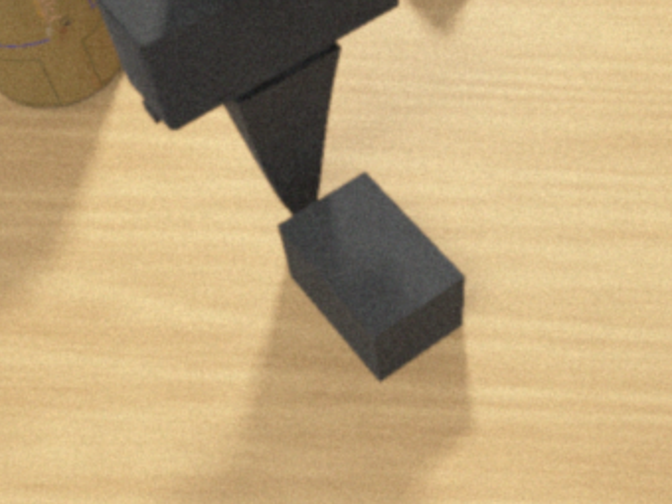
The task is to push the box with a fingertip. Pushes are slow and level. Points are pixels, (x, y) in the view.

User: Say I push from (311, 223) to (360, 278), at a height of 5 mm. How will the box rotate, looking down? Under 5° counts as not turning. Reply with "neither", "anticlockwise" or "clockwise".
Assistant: neither
